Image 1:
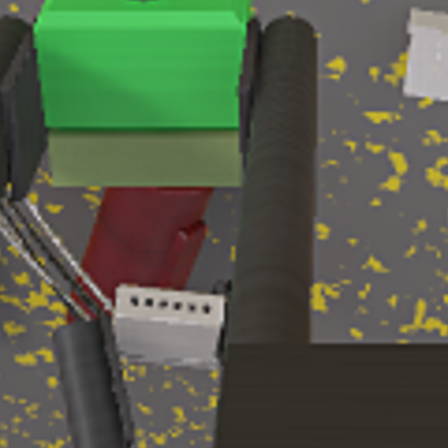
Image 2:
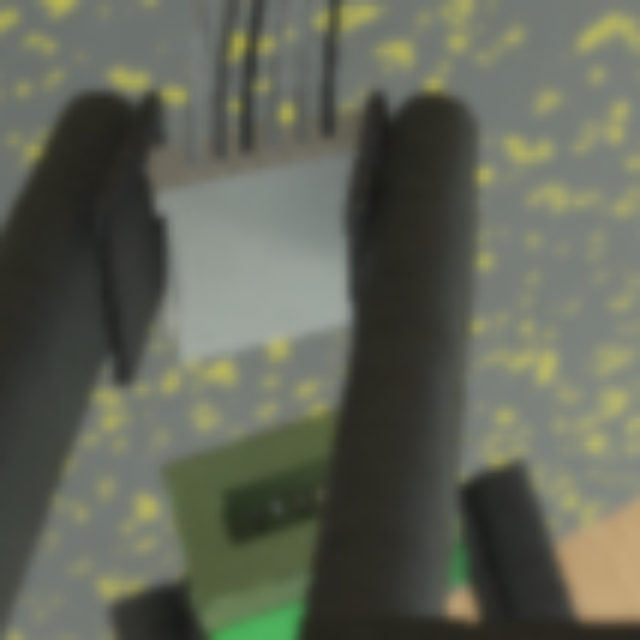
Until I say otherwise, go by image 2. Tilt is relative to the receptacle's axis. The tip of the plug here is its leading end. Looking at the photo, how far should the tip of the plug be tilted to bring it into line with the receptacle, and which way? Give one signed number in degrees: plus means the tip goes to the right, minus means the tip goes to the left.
9°

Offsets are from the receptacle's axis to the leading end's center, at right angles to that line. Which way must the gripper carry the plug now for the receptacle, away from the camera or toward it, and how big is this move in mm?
Toward the camera, 4 mm.

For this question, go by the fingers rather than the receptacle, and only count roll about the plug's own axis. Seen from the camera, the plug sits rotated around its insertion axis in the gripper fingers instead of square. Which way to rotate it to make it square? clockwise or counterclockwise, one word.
clockwise

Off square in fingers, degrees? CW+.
-21°

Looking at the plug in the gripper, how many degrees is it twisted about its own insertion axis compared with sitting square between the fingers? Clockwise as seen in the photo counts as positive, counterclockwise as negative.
-21°

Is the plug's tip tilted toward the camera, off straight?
Yes.
